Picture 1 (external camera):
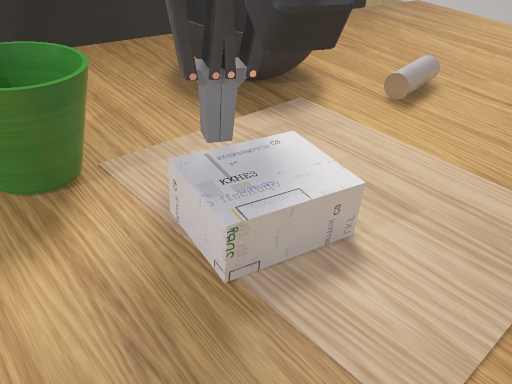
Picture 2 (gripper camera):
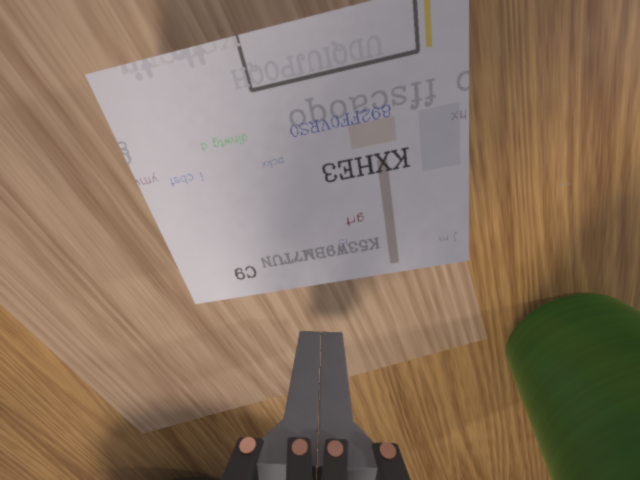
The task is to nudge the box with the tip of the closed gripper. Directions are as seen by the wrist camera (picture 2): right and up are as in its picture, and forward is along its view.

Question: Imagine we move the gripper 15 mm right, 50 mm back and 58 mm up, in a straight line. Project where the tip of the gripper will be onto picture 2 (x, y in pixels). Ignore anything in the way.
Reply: (374, 207)

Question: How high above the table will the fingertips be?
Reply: 36 mm

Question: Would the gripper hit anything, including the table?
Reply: Yes.
